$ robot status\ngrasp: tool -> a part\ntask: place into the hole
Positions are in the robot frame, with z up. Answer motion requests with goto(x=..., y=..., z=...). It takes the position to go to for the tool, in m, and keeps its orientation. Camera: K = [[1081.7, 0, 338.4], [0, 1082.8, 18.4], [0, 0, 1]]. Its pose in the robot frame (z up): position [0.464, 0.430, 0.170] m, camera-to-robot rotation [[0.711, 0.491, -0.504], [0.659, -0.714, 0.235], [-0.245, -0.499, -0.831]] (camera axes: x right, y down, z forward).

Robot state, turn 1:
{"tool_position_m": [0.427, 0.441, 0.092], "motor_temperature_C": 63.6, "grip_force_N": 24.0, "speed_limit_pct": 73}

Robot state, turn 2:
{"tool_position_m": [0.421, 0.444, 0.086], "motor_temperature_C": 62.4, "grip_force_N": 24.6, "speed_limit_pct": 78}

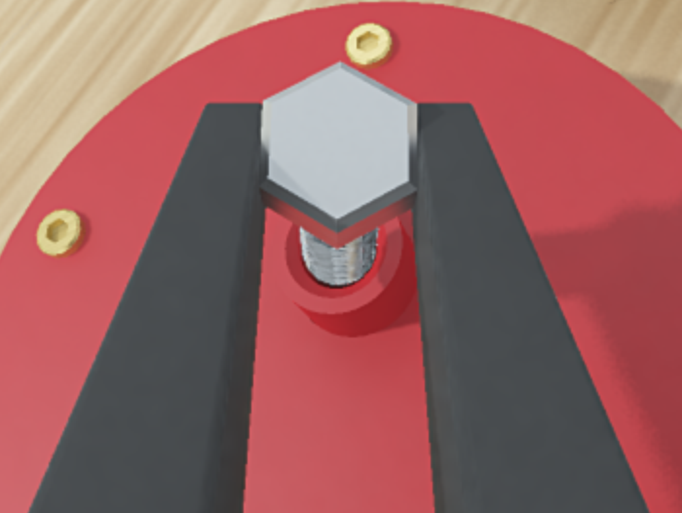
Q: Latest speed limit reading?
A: 78%

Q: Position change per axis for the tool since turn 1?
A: [-0.006, 0.003, -0.006]

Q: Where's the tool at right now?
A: [0.421, 0.444, 0.086]

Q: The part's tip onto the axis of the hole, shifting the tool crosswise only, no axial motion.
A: goto(x=0.417, y=0.445, z=0.086)

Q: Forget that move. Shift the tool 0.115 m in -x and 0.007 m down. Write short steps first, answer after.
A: Now at [0.421, 0.444, 0.086]
Move by [-0.115, 0.000, -0.007]
x: 0.421 - 0.115 = 0.306
y: 0.444 + 0.000 = 0.444
z: 0.086 - 0.007 = 0.079
Final answer: goto(x=0.306, y=0.444, z=0.079)
